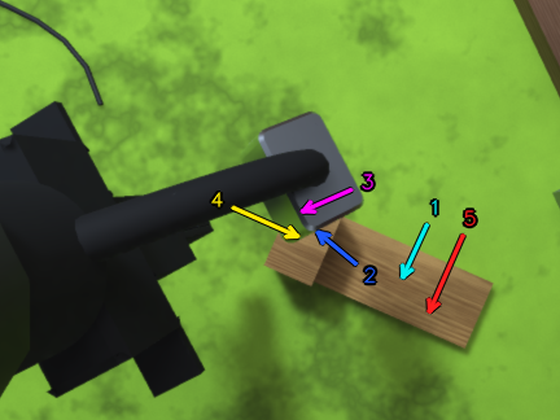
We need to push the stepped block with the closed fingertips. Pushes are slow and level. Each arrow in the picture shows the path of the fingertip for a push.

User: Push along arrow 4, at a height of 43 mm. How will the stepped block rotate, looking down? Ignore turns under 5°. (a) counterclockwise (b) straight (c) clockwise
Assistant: b
